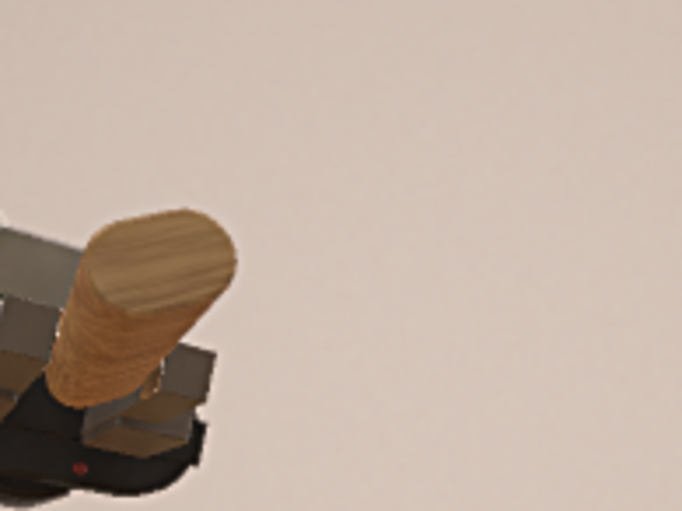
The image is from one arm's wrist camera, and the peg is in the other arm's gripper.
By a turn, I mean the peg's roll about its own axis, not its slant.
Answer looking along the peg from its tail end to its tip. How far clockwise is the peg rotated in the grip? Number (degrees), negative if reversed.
31
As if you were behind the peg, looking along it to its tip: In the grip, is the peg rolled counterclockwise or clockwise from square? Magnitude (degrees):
clockwise, 31°
